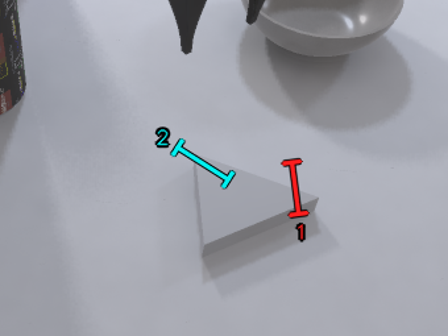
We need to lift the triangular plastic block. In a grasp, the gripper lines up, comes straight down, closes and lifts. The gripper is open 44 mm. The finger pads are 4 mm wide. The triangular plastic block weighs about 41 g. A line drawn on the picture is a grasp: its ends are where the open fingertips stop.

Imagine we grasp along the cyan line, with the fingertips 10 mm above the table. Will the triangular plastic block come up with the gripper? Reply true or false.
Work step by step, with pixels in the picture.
Open fingertips: (177, 147) and (228, 179)
Way in: a finger hits the triangular plastic block at (230, 173).
Answer: false
